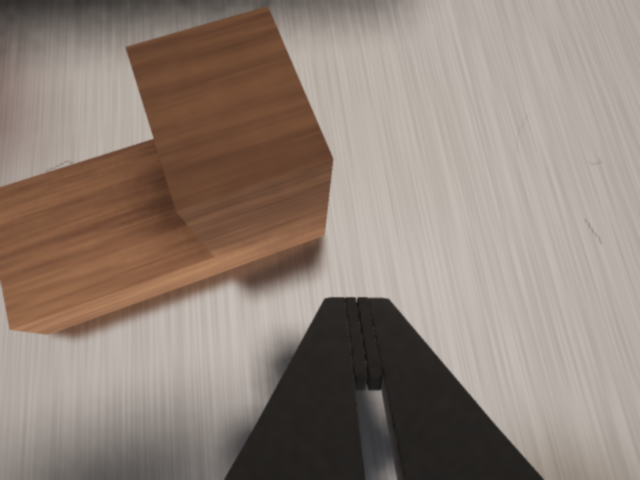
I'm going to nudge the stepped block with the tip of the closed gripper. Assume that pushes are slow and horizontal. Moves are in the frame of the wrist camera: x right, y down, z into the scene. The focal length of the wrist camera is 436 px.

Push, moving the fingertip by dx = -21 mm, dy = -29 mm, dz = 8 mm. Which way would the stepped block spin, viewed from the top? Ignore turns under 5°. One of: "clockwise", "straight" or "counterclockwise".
counterclockwise
